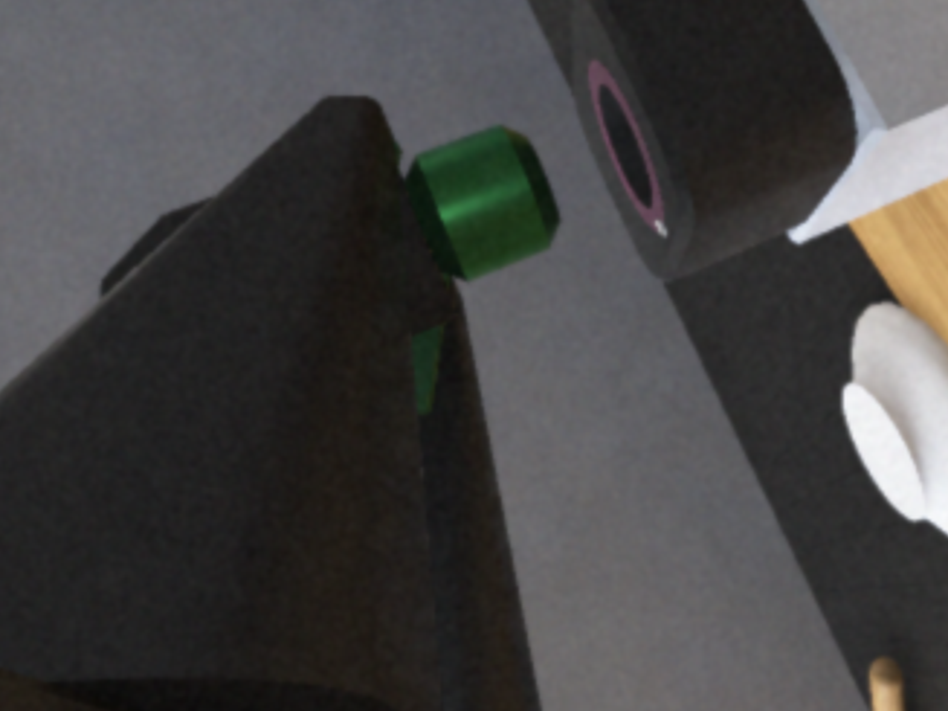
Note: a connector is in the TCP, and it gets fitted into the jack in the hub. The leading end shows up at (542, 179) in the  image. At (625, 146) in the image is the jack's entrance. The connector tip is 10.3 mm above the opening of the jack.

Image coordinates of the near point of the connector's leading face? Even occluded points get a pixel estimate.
(547, 177)
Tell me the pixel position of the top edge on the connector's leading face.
(525, 135)
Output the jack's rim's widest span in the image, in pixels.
133
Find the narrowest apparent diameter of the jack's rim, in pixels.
26
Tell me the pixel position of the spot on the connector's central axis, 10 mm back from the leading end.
(457, 212)
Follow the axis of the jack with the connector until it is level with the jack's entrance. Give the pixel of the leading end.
(625, 147)
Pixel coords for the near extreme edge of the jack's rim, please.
(638, 141)
